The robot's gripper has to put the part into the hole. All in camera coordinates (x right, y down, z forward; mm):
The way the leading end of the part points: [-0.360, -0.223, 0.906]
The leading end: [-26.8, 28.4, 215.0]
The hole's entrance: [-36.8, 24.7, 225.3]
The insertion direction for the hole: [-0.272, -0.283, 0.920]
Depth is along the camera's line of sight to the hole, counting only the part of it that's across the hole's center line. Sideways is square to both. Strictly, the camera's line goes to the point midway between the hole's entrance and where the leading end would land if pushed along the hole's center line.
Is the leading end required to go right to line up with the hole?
no

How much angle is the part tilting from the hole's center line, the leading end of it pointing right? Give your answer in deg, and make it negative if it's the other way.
-6.0

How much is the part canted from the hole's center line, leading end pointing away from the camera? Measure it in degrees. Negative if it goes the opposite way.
1.5

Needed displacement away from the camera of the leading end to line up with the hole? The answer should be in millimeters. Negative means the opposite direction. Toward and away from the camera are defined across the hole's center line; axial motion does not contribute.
-2
